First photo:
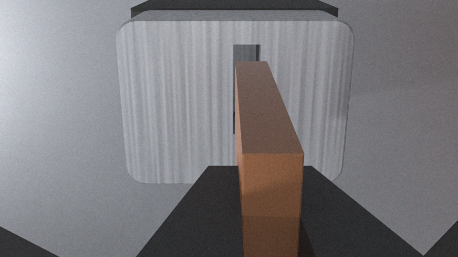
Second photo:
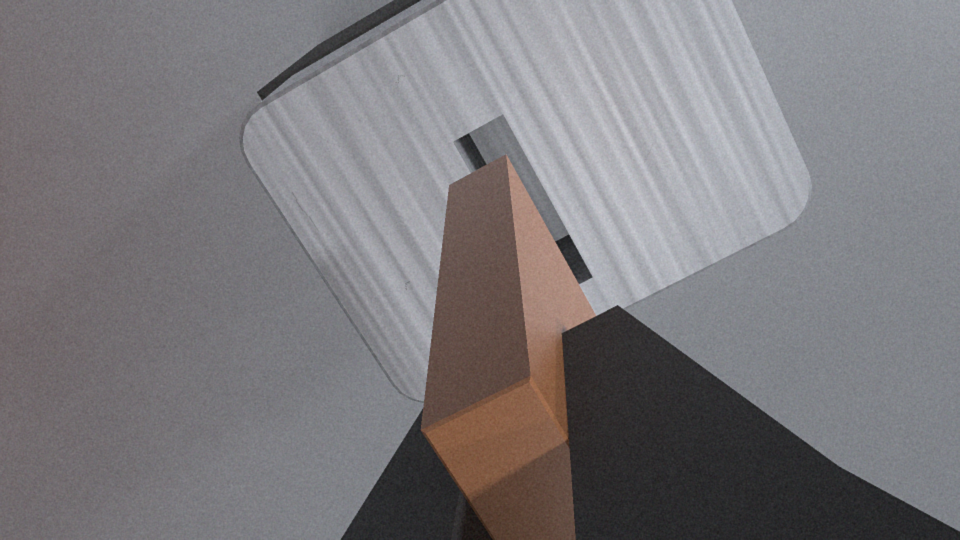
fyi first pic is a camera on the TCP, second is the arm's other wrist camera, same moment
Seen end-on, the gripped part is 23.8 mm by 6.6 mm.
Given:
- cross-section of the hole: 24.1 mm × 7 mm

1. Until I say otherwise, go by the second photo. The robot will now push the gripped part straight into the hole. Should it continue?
Yes. It's lined up and straight, so guide it straight in.
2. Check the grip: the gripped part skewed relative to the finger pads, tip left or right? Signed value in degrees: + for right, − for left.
0
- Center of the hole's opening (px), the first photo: (246, 90)
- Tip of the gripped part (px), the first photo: (250, 114)
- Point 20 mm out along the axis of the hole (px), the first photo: (249, 115)
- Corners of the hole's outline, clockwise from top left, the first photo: (233, 44), (261, 44), (258, 134), (233, 134)
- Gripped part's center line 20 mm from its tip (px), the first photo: (255, 149)
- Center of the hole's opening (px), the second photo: (524, 211)
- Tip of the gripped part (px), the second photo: (532, 264)
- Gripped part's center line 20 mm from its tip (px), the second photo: (544, 344)
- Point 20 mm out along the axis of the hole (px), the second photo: (533, 266)
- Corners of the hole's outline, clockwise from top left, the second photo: (452, 141), (503, 114), (592, 277), (544, 301)
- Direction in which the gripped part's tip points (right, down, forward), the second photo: [0.00, -0.35, 0.94]
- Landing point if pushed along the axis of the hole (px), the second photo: (523, 211)
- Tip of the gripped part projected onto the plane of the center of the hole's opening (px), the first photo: (246, 91)
